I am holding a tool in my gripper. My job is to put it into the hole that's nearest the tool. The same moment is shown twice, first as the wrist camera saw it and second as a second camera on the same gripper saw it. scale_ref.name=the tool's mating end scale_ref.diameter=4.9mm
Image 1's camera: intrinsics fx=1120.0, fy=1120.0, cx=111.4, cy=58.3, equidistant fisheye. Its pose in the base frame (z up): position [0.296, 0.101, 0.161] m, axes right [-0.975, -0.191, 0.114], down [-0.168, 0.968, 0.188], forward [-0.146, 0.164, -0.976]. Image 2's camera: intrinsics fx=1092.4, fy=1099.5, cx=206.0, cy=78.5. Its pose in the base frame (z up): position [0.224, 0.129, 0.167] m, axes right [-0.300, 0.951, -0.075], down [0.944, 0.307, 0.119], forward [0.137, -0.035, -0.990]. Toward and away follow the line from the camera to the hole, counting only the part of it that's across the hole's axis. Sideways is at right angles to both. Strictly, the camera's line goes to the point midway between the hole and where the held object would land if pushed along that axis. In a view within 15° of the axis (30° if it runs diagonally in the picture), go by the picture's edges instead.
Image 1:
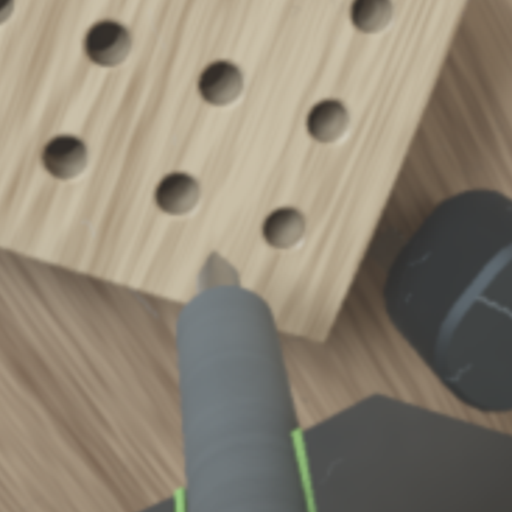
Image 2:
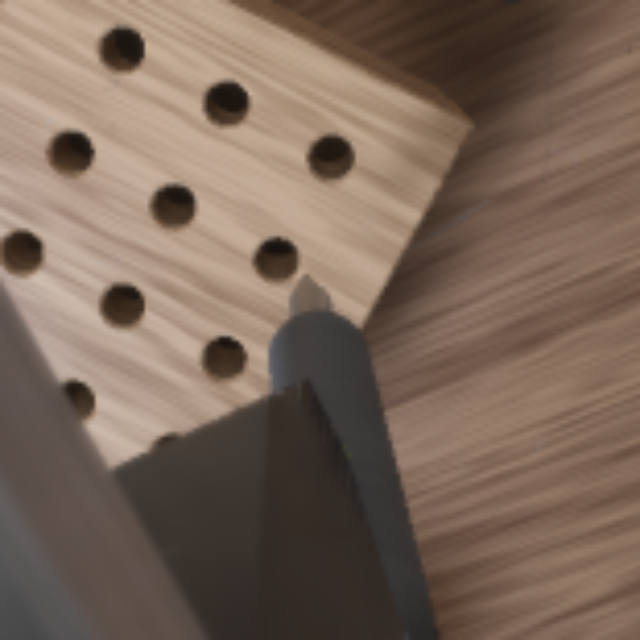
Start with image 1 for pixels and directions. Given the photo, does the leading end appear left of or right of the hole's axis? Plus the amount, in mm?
0 mm

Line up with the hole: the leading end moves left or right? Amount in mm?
0 mm

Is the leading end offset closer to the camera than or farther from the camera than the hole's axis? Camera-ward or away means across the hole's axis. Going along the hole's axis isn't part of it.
farther

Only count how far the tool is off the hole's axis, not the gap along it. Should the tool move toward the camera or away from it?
toward

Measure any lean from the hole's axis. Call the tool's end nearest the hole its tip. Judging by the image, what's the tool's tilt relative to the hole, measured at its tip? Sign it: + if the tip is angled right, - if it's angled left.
9°
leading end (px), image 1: (213, 252)
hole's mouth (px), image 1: (178, 195)
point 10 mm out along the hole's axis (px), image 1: (192, 221)
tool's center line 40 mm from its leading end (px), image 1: (242, 442)
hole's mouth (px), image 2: (278, 260)
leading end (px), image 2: (305, 275)
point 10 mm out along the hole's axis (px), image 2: (277, 283)
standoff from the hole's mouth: 13 mm
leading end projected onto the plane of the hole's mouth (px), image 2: (304, 247)
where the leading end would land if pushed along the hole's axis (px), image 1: (194, 218)

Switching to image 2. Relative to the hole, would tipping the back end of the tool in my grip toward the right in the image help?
No
